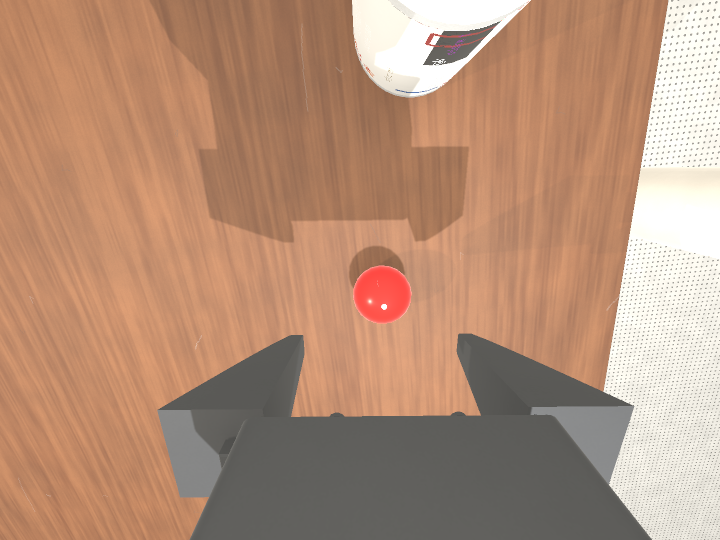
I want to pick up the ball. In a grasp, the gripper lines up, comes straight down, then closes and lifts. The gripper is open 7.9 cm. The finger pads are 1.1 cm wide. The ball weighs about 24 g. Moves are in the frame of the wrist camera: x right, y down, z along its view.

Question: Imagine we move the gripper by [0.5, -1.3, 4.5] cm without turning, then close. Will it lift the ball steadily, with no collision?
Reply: No.

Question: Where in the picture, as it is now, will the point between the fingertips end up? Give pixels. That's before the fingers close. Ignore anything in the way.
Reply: [384, 307]

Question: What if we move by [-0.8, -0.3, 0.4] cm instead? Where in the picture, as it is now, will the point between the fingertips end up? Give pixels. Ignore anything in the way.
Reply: [364, 335]

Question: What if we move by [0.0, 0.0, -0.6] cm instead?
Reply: [381, 345]

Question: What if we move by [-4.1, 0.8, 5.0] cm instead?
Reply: [314, 337]

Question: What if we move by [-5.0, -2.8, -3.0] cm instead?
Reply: [265, 294]
